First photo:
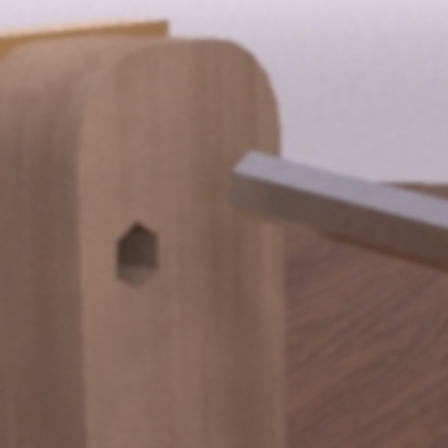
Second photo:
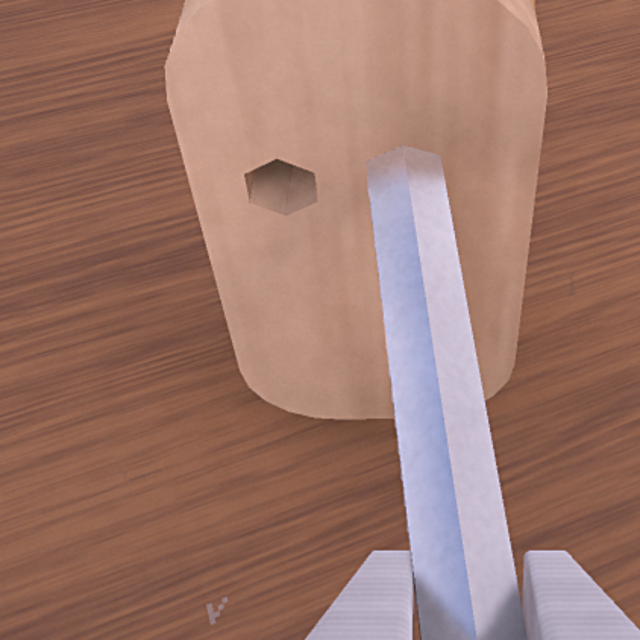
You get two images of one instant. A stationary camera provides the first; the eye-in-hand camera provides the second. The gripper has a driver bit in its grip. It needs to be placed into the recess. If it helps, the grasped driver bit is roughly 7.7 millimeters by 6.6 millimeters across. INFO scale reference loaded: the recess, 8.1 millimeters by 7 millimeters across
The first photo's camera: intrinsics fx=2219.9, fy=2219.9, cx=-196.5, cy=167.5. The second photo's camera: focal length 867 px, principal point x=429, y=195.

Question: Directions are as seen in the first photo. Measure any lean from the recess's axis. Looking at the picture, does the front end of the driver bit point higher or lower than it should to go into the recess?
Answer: higher
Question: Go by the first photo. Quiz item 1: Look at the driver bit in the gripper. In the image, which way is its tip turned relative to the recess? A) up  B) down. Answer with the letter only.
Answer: A
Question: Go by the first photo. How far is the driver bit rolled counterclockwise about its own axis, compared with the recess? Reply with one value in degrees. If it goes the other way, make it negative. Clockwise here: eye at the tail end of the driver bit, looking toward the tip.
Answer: 0
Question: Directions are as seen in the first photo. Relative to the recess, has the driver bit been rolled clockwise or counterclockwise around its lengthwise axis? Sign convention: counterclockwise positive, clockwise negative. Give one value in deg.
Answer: 0
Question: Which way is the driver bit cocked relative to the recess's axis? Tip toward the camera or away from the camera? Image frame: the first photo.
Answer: toward
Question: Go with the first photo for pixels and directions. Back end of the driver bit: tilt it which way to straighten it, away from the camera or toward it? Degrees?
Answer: Toward the camera, 8°
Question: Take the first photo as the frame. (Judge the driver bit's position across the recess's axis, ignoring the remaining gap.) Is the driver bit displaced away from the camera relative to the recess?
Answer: Yes
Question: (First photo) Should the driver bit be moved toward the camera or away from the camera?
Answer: toward the camera
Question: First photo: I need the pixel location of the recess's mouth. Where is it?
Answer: x=137, y=256
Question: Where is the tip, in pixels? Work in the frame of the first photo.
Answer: x=243, y=182
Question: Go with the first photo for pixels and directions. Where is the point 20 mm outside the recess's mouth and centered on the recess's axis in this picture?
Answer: x=278, y=274
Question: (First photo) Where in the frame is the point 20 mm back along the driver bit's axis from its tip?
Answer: x=399, y=223
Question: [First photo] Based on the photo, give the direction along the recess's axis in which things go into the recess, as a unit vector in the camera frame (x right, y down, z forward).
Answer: [-0.63, -0.06, 0.77]
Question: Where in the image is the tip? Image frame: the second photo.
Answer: x=402, y=167
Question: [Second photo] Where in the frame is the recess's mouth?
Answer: x=281, y=188
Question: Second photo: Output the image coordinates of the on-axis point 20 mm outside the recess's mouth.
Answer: x=259, y=353
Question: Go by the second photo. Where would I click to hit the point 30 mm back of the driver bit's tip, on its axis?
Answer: x=452, y=502
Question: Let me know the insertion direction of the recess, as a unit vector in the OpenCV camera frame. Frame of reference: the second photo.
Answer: [-0.03, -0.70, 0.71]
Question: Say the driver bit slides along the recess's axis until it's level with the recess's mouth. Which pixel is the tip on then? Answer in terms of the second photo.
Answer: x=402, y=130
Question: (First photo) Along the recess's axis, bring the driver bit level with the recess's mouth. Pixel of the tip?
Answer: x=208, y=179
